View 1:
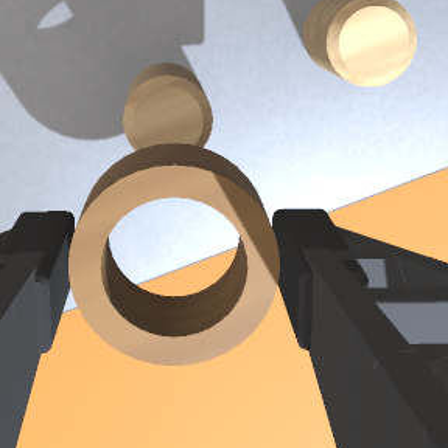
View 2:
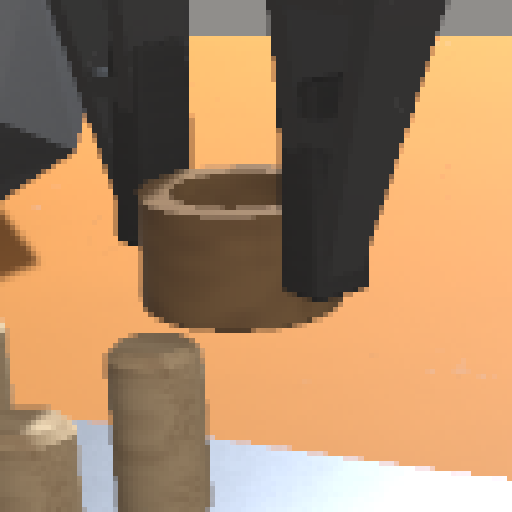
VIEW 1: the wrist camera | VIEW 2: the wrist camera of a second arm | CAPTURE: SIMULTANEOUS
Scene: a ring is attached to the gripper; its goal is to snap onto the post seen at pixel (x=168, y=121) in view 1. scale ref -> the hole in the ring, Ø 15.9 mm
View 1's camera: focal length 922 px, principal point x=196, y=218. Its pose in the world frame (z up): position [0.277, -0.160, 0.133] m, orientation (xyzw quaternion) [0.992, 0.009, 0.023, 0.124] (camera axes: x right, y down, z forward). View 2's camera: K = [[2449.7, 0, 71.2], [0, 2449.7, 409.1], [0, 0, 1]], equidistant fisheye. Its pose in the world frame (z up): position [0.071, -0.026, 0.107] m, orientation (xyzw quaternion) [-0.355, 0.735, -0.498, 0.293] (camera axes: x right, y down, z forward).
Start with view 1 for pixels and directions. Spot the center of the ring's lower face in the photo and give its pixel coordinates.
x=174, y=235

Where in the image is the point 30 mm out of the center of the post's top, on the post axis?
x=172, y=171

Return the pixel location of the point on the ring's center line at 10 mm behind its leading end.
x=174, y=260

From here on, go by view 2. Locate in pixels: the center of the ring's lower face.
x=243, y=301

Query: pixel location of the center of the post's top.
x=152, y=343

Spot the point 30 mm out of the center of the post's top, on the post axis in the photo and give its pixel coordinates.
x=133, y=76

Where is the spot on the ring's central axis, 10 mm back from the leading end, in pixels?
x=240, y=216

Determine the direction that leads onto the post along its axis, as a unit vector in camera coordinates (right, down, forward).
[0.08, 0.94, 0.33]

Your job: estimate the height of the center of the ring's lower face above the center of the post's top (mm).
1 mm

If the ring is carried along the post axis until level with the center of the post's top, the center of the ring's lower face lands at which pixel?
x=243, y=313

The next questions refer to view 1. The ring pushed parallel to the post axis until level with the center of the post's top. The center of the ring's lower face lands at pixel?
x=173, y=232

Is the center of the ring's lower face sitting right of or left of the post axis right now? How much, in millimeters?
right, 1 mm

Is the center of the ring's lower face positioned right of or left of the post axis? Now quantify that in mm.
right, 1 mm

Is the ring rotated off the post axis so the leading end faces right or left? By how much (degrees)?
right, 1°

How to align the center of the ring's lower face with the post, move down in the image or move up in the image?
up

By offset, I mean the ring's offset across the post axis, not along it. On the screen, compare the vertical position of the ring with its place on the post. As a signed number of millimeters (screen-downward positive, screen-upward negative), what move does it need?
-14 mm

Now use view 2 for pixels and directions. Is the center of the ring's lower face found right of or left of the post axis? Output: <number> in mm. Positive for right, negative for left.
+10

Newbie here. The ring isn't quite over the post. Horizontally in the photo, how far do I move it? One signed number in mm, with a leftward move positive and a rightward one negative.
+10 mm
